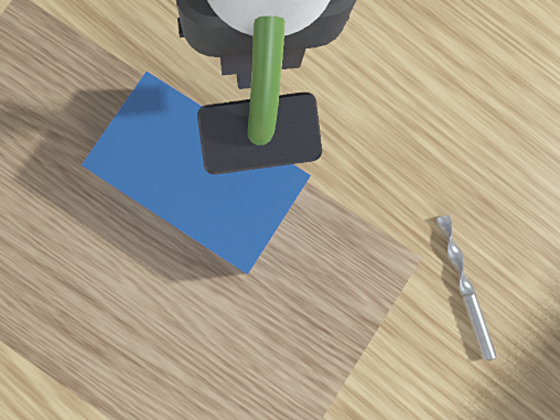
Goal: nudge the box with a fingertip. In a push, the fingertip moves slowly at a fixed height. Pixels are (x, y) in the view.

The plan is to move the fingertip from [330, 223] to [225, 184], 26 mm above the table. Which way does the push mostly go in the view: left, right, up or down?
left

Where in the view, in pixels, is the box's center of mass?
[197, 174]

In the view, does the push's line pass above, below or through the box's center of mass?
Through it

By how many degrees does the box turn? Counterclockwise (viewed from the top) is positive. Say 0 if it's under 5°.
0
